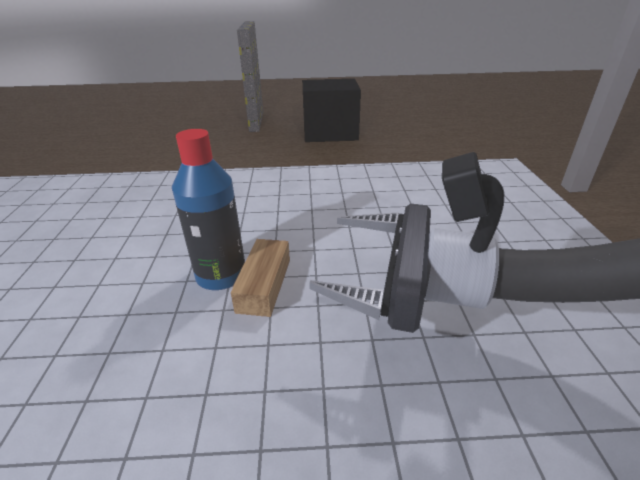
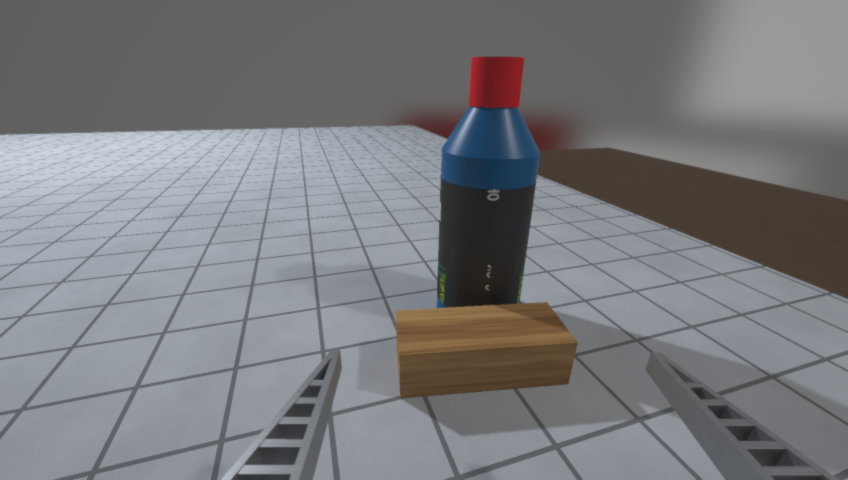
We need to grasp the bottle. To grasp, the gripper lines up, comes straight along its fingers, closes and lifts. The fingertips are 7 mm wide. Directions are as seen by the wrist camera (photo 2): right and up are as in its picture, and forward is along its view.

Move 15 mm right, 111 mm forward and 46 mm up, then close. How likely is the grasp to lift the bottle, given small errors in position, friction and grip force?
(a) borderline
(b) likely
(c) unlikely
b

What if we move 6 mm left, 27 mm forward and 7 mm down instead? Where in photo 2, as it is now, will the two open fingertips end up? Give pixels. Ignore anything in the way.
[340, 356] and [591, 357]

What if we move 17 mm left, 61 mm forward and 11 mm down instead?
[335, 342] and [539, 343]

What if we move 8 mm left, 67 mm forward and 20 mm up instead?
[354, 276] and [551, 277]

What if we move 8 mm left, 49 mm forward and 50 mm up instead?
[346, 215] and [564, 217]

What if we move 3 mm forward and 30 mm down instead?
[343, 445] and [642, 446]

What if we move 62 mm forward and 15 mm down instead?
[369, 349] and [571, 350]

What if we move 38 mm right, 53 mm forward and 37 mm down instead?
[448, 402] and [661, 403]

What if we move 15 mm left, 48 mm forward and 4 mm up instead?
[331, 315] and [550, 317]
